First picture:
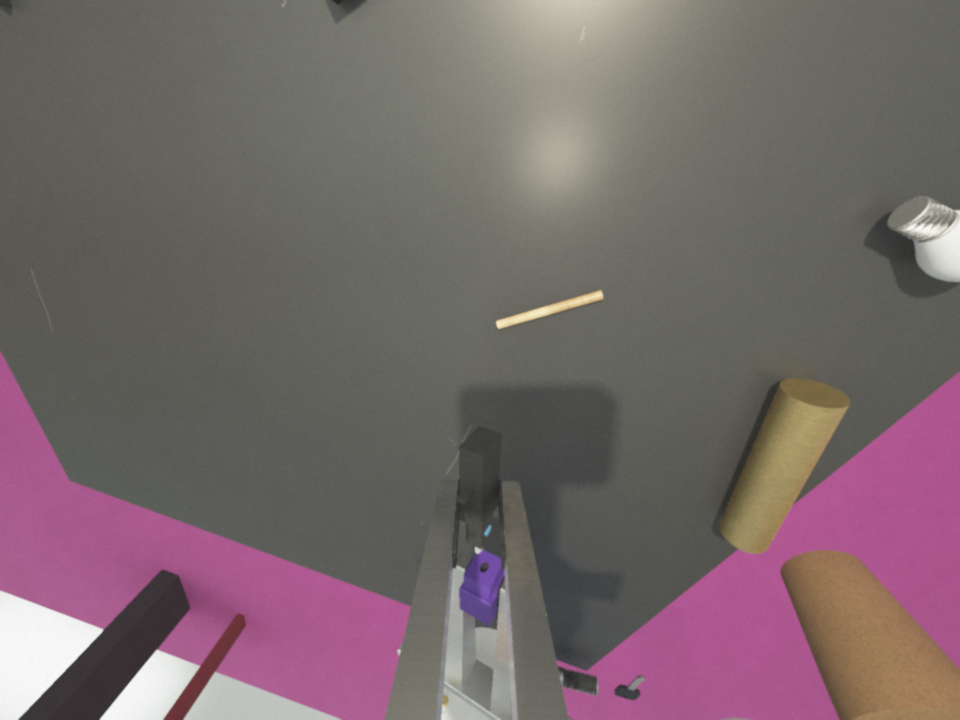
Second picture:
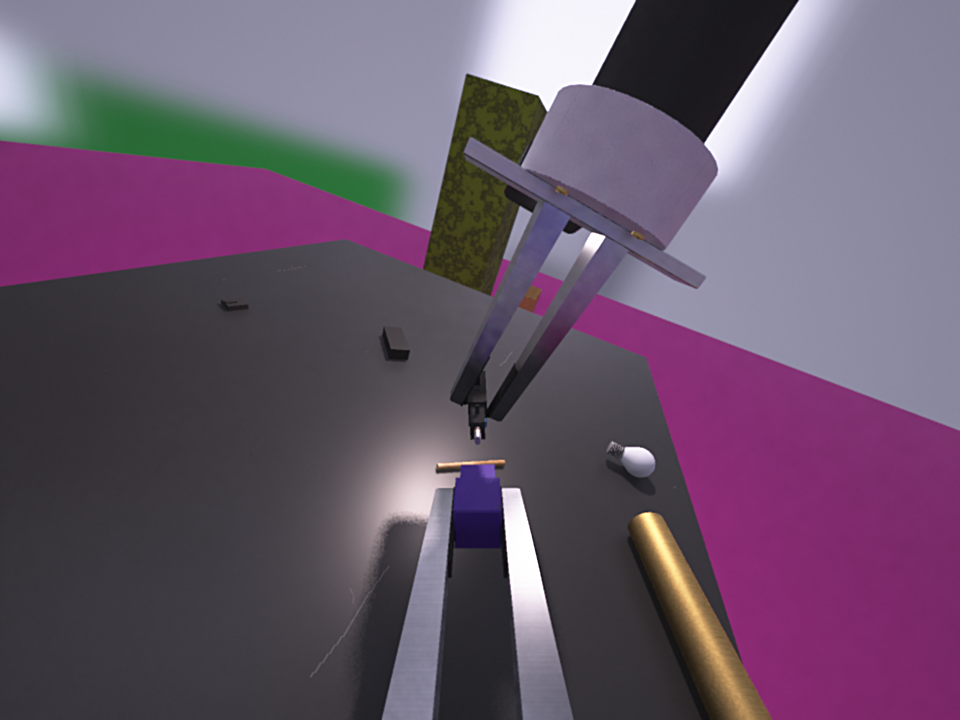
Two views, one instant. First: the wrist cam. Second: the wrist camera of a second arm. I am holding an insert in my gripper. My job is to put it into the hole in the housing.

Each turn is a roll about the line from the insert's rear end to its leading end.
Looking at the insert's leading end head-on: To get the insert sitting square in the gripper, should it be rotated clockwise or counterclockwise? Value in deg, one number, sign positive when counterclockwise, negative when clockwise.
-28
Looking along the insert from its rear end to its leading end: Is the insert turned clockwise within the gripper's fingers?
Yes
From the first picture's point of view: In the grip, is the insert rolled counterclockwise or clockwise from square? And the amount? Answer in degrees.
Clockwise, 28 degrees
